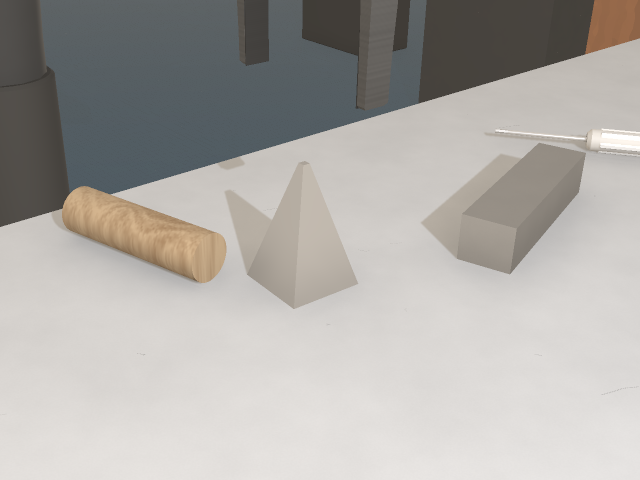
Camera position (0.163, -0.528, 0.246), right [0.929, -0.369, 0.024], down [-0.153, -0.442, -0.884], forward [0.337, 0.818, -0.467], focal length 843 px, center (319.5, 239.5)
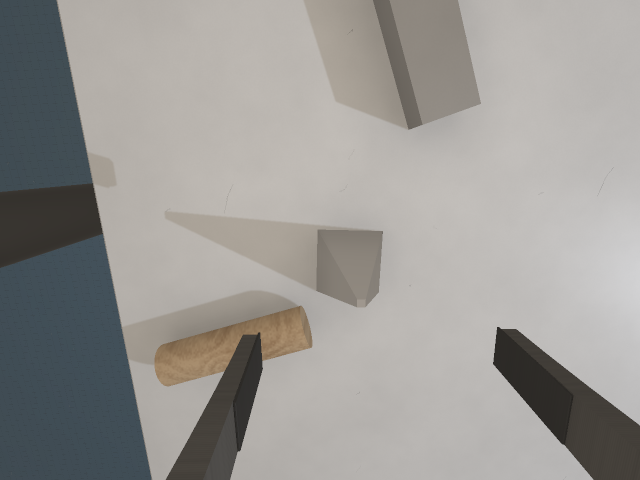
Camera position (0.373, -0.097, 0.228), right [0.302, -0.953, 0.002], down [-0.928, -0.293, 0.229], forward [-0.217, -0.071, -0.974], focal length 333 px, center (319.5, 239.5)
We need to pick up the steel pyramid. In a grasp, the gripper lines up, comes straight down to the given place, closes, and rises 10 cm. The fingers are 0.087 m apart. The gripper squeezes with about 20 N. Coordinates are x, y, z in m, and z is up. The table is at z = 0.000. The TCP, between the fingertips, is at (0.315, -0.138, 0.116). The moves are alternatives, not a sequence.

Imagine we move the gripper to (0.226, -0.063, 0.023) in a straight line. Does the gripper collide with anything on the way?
Yes.

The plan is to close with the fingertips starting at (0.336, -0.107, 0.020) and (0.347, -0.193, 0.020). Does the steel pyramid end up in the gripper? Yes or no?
No

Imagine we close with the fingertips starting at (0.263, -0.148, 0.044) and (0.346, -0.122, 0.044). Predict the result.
It's held firmly, and lifts cleanly.

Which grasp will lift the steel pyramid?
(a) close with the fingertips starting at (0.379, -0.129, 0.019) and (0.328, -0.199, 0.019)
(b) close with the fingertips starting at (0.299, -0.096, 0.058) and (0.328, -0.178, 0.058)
(b)

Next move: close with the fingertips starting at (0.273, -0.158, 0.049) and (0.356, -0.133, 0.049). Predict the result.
It's held firmly, and lifts cleanly.

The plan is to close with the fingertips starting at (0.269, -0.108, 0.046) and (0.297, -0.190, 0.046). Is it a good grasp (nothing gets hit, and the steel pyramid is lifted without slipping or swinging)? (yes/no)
no

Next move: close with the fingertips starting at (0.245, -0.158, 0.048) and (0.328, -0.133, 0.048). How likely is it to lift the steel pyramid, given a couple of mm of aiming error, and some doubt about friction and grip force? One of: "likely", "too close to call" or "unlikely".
too close to call
